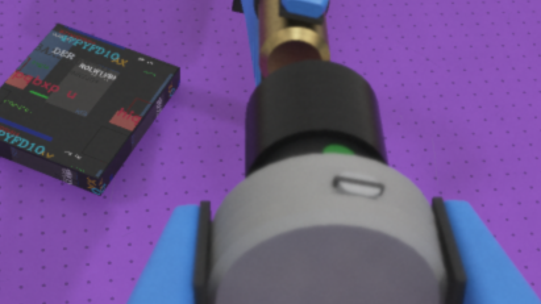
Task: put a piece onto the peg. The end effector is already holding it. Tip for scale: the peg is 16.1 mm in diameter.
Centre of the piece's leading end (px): [312, 117]
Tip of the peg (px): [294, 64]
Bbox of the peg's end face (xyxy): [267, 39, 322, 89]
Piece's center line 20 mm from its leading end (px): [317, 181]
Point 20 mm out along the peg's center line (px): [297, 113]
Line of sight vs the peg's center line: 29°
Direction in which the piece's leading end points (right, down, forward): [-0.01, -0.71, 0.70]
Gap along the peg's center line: 24 mm
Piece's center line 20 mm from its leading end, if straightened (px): [316, 176]
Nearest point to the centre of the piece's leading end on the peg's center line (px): [298, 125]
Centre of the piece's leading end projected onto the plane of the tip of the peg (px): [307, 57]
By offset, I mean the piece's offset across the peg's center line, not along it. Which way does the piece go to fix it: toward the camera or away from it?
Away from the camera, 2 mm.
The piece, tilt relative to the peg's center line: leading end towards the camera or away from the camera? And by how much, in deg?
3° towards
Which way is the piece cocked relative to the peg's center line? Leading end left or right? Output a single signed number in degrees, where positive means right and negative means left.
0
